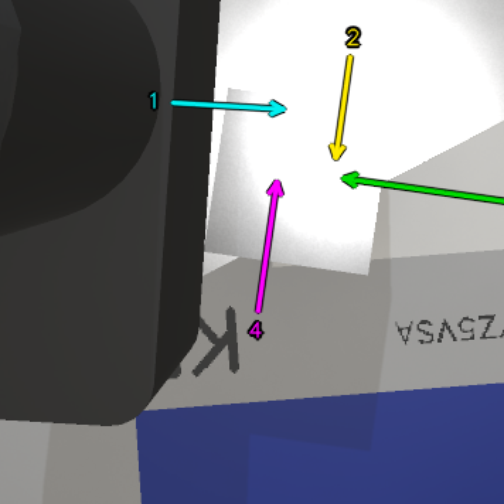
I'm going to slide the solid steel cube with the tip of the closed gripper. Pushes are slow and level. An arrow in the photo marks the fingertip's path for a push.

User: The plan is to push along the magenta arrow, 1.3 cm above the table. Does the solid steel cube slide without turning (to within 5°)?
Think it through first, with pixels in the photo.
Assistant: The push goes from (258, 311) to (276, 182).
In the photo, it goes mostly up.
The center of mass is at (303, 176). Projected to the push's height, it's at (306, 173).
The push's line passes left of the center of mass.
Pushing up, left of the center of mass, turns it clockwise.
Answer: No.
